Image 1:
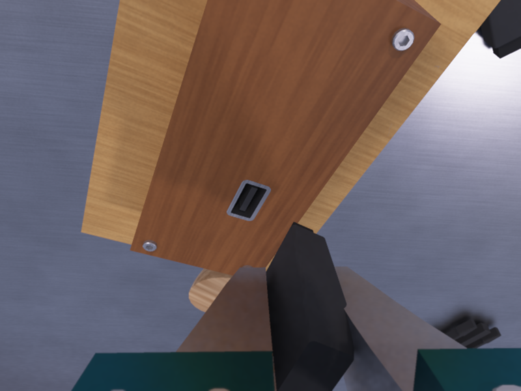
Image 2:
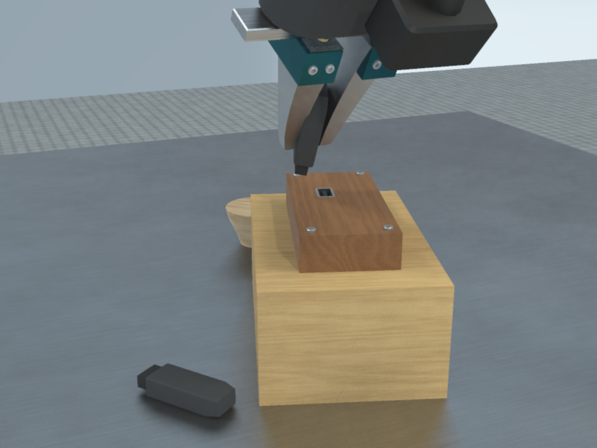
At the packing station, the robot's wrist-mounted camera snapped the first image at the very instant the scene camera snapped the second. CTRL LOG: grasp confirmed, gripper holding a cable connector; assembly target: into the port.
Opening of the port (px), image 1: (248, 201)
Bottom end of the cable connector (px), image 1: (293, 243)
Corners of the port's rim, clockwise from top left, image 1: (246, 182), (267, 189), (250, 218), (230, 212)
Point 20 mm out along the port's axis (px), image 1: (247, 256)
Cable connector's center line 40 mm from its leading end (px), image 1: (310, 356)
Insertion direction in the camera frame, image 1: [-0.01, -0.67, 0.74]
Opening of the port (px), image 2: (325, 192)
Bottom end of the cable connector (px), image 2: (300, 168)
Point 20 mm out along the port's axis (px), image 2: (325, 153)
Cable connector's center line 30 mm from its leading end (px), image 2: (312, 116)
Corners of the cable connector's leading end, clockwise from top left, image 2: (294, 160), (306, 161), (306, 176), (294, 174)
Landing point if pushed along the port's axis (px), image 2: (300, 194)
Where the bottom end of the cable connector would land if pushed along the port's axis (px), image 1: (289, 209)
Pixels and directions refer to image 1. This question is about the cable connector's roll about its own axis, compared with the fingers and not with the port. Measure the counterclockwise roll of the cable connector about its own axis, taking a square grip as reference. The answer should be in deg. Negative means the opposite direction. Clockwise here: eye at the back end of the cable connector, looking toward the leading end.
-25.4
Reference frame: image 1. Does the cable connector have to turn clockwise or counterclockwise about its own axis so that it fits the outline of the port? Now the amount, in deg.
Counterclockwise, 1.6°
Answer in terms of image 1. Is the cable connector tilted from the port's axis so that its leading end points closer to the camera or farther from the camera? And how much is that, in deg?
Farther, 21.9°
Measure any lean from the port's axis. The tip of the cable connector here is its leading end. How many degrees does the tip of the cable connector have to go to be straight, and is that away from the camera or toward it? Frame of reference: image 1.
21.9°, toward the camera
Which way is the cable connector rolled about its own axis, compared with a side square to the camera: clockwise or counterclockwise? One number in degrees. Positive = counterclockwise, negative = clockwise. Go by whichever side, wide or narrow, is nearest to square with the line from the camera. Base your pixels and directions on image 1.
-34.5
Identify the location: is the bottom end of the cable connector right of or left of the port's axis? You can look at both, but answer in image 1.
Right
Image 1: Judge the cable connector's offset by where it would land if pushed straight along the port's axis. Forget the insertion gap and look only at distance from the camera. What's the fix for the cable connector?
Move it toward the camera.
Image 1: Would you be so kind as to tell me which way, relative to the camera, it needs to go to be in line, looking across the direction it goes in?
Toward the camera
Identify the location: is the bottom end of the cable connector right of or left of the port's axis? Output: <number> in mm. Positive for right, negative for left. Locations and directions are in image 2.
-12.2
